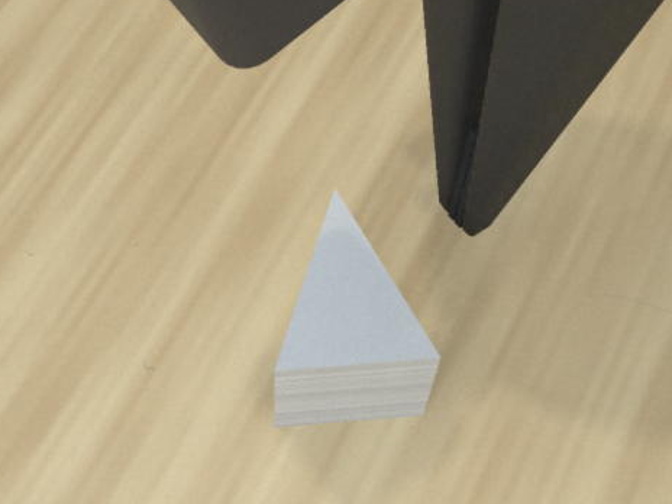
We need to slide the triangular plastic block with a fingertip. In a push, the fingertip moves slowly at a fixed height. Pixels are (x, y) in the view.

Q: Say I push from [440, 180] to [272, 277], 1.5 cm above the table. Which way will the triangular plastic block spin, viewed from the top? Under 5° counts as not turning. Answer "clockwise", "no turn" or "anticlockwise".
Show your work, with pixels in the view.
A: In the view, it goes mostly left.
The center of mass is at [345, 335].
The push's line passes above the center of mass.
Pushing left, above the center of mass, turns it counterclockwise.
Answer: anticlockwise
